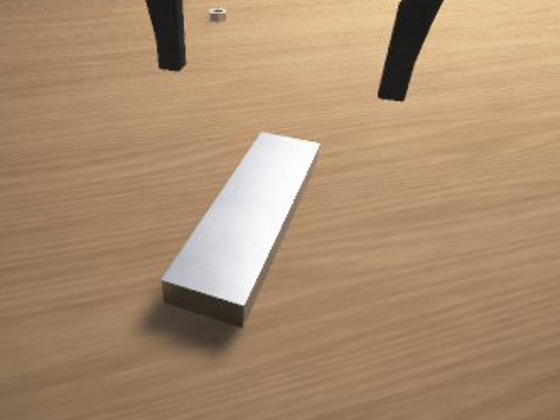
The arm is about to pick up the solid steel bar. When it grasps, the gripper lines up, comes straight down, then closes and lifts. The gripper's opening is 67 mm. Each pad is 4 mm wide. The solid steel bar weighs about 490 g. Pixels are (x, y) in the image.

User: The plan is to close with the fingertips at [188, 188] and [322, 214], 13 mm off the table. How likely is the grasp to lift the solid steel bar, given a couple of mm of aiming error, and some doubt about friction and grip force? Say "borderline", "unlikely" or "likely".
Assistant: borderline
